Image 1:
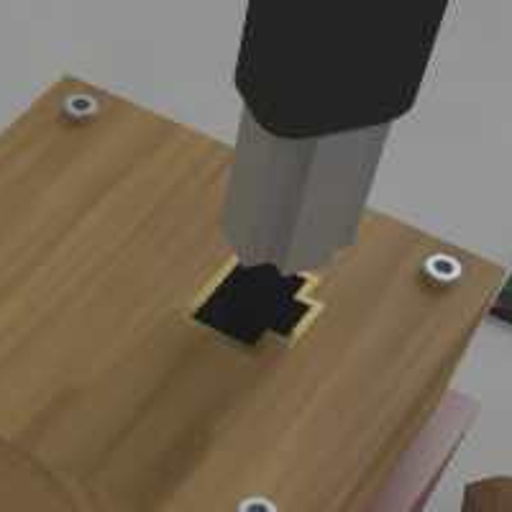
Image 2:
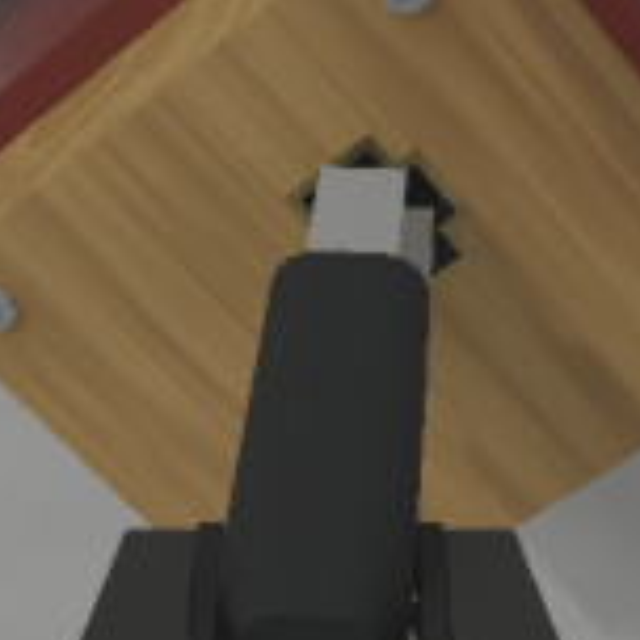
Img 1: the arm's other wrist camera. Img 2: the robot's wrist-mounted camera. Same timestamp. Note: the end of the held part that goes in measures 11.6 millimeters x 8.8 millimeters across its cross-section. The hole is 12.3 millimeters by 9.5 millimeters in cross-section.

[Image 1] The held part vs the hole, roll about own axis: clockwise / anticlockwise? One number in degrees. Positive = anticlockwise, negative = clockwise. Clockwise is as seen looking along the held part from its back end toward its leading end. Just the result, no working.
-40
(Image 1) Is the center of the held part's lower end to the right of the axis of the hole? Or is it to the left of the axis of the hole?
Right
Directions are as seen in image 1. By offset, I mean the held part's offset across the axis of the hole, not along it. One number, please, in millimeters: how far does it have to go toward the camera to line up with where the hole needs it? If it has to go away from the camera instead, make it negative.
+2.6 mm
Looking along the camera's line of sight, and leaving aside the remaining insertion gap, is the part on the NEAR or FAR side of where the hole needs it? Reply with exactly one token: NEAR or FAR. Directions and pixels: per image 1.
FAR
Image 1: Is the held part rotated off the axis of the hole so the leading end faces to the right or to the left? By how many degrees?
Right, 2°
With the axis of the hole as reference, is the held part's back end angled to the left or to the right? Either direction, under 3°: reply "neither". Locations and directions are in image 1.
neither
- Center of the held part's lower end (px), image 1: [284, 237]
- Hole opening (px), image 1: [250, 298]
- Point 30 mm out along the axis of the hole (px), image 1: [336, 4]
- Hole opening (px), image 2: [381, 227]
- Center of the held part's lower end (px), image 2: [362, 232]
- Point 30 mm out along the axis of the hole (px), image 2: [364, 427]
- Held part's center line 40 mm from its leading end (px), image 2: [323, 552]
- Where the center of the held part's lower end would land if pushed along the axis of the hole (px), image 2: [366, 197]
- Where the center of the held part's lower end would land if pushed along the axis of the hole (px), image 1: [269, 285]
